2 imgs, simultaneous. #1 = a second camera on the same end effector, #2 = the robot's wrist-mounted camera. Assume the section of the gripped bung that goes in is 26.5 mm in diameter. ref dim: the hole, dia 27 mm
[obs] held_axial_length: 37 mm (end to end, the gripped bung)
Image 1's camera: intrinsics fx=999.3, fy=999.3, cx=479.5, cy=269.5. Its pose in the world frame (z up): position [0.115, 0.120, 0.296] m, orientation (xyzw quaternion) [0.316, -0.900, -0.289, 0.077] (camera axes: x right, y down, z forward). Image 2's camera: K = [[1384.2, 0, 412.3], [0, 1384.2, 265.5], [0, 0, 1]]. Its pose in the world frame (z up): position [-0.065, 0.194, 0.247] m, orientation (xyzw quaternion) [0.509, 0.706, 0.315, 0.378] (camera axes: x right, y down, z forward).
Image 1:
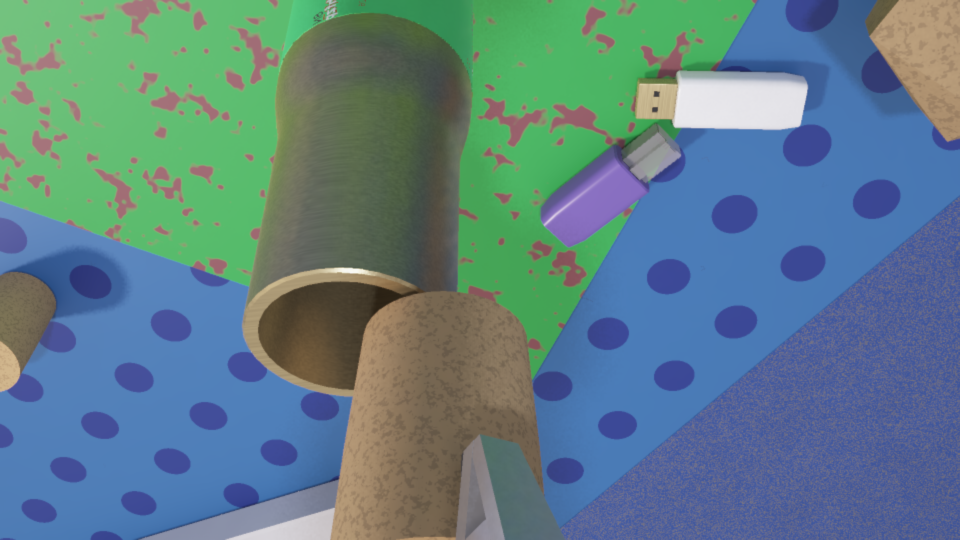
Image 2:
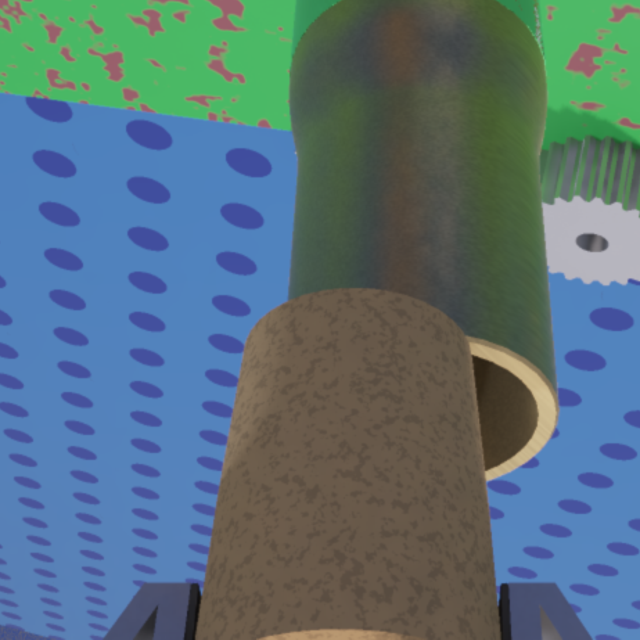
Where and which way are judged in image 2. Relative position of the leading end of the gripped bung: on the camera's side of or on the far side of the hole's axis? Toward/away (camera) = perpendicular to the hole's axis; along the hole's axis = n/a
Camera's side
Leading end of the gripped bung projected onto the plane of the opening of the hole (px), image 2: (358, 352)
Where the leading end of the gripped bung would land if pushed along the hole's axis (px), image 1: (445, 337)
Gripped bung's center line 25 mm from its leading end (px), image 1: (441, 496)
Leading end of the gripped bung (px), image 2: (357, 360)
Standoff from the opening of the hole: 1.0 mm
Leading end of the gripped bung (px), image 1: (445, 342)
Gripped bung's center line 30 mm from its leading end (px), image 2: (349, 623)
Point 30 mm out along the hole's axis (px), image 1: (330, 526)
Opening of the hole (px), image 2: (419, 419)
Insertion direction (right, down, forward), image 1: [0.00, -0.76, 0.65]
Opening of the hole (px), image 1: (349, 339)

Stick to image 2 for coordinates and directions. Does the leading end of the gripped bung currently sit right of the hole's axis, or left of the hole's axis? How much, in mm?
Left, 6.8 mm

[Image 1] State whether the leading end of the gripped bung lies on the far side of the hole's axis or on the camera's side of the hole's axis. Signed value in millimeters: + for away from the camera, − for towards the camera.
-2.0

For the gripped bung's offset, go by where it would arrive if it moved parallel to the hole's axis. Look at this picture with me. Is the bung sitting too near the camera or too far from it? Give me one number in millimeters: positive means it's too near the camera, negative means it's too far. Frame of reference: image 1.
+2.0 mm
